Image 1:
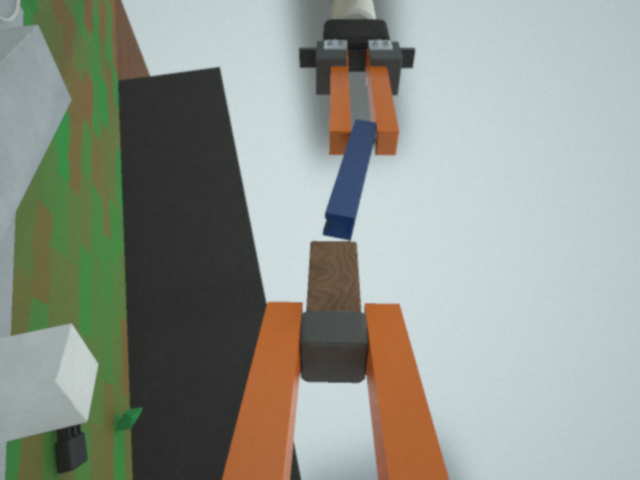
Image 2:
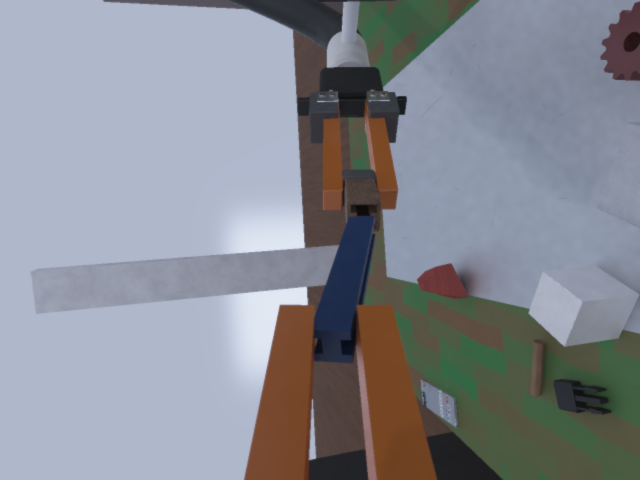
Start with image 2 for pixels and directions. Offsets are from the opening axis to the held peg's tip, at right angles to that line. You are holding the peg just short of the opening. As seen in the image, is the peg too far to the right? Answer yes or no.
No
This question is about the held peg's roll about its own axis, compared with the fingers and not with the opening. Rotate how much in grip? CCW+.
-5°
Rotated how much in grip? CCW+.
+5°
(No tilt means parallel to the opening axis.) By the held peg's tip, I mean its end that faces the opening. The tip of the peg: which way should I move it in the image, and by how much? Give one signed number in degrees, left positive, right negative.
10°
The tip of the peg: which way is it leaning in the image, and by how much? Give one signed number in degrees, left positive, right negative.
-10°
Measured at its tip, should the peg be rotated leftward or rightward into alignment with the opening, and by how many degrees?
Leftward, 10°
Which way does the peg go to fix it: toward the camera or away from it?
Away from the camera, 2.5 mm.
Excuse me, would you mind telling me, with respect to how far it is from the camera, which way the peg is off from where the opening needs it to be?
Too near the camera
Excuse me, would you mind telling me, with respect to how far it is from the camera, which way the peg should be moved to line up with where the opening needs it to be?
Farther from the camera
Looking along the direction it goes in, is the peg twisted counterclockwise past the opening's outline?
Yes.
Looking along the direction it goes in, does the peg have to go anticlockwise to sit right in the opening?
No
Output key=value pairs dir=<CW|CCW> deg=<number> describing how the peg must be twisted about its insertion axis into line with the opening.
dir=CW deg=5
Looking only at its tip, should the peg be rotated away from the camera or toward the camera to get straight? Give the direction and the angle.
Toward the camera, 3°
